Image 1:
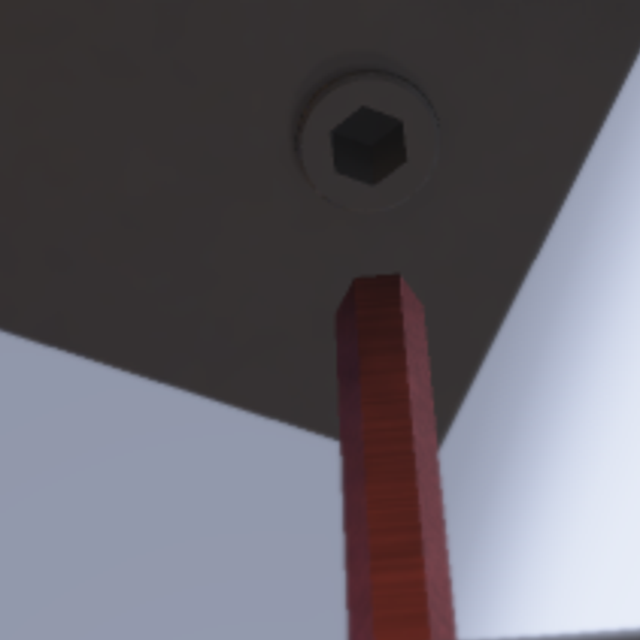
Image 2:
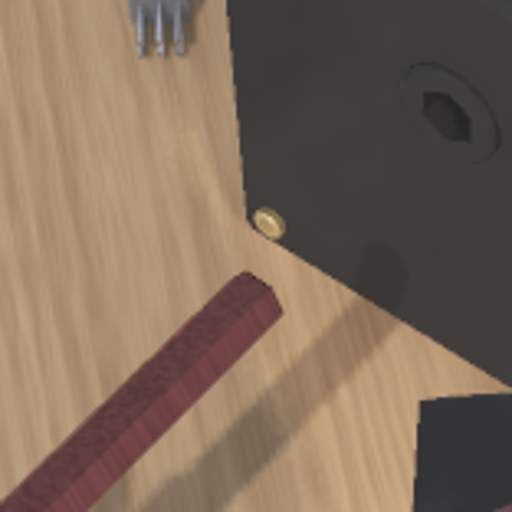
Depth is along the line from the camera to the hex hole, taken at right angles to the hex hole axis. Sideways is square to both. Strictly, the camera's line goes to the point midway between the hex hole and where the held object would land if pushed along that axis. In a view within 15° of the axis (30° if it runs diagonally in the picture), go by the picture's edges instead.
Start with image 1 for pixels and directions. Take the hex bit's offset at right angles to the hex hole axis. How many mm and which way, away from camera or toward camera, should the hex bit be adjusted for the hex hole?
1 mm away from the camera.
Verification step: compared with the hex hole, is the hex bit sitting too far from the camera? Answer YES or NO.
NO
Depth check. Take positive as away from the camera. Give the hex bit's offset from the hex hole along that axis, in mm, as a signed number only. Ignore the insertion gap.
-1
